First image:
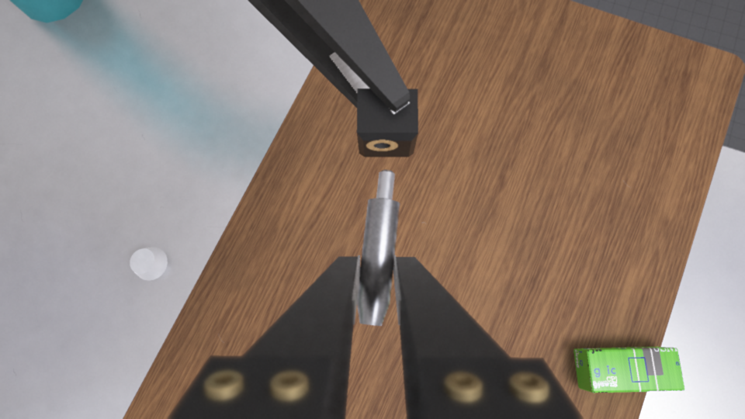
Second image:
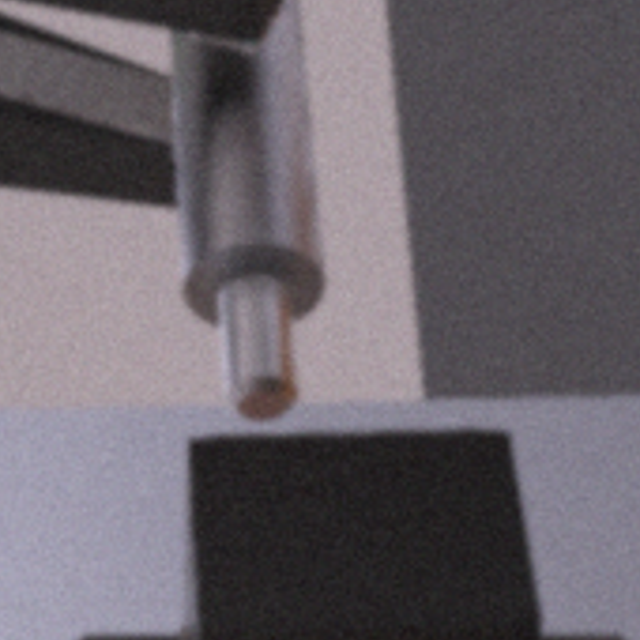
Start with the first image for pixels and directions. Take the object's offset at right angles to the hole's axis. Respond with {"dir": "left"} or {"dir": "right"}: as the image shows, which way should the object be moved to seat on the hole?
{"dir": "left"}
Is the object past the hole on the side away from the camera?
No
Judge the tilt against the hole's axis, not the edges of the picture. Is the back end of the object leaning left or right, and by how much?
Left, 6°
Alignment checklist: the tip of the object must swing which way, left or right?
left
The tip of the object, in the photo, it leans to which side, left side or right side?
right
